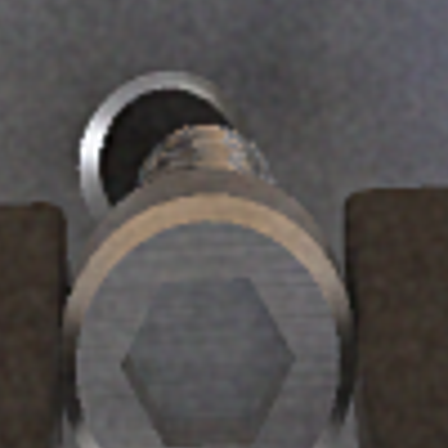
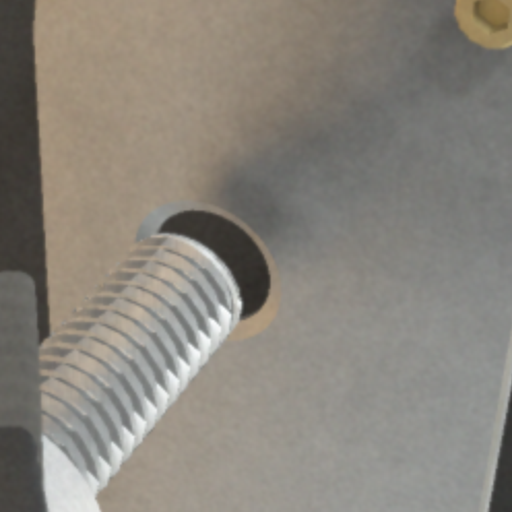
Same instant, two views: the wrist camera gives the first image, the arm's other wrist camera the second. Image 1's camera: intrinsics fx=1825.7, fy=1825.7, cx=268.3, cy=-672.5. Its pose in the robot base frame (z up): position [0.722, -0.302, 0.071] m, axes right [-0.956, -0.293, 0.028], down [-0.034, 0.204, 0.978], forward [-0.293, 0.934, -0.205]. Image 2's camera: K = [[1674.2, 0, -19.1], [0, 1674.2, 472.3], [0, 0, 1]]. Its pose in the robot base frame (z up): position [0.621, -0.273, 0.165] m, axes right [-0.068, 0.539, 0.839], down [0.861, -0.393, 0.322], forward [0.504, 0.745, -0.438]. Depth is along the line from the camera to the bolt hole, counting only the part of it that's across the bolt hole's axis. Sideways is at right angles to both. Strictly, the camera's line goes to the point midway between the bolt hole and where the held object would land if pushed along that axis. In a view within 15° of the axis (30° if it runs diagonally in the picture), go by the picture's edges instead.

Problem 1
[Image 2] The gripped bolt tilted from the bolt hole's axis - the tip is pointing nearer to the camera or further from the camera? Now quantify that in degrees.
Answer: 0°

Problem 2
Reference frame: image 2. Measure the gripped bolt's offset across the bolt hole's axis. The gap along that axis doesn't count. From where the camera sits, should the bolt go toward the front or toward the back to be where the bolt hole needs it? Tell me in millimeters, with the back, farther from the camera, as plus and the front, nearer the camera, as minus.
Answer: +3 mm

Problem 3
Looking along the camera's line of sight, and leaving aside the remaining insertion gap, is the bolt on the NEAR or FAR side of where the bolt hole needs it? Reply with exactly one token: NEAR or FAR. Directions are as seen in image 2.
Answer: NEAR
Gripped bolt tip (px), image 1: [204, 198]
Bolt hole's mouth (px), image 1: [168, 165]
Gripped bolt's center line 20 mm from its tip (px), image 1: [206, 271]
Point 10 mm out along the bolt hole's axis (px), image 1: [166, 195]
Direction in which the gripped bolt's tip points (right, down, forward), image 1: [-0.04, 0.21, 0.98]
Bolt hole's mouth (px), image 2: [206, 272]
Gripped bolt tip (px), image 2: [183, 287]
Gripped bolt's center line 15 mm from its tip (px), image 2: [100, 383]
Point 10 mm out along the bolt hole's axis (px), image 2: [154, 331]
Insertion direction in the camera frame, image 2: [0.54, -0.60, 0.59]
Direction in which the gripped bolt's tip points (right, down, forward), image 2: [0.54, -0.60, 0.59]
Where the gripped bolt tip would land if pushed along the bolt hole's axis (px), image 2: [218, 248]
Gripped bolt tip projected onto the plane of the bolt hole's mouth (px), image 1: [204, 178]
